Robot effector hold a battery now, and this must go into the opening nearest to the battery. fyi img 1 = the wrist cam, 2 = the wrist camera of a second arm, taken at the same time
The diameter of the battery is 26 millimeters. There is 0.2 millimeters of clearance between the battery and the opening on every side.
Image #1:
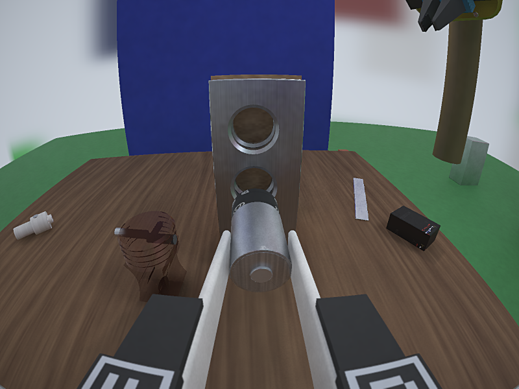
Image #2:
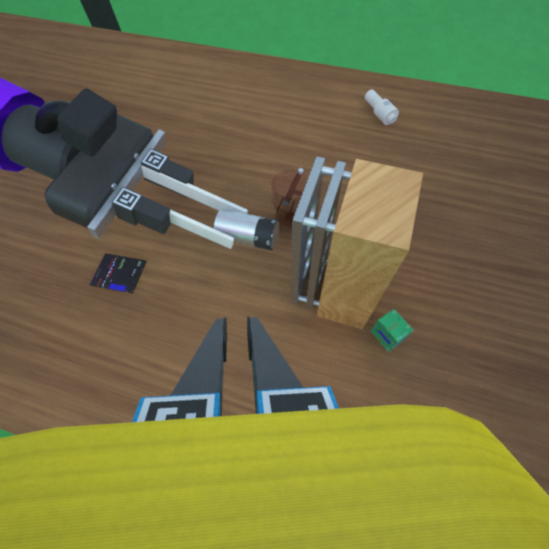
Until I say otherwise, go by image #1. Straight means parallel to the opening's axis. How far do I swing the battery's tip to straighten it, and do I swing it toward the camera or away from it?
2°, away from the camera
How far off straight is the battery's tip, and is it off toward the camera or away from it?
2°, toward the camera
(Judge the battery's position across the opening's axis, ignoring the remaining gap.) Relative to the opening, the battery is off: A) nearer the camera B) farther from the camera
B
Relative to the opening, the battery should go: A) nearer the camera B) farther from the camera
A
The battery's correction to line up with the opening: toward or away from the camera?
Toward
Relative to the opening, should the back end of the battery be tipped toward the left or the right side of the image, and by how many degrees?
Toward the left side, 2 degrees
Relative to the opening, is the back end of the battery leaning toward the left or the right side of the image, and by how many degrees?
Toward the right side, 2 degrees
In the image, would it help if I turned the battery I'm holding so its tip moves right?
Yes
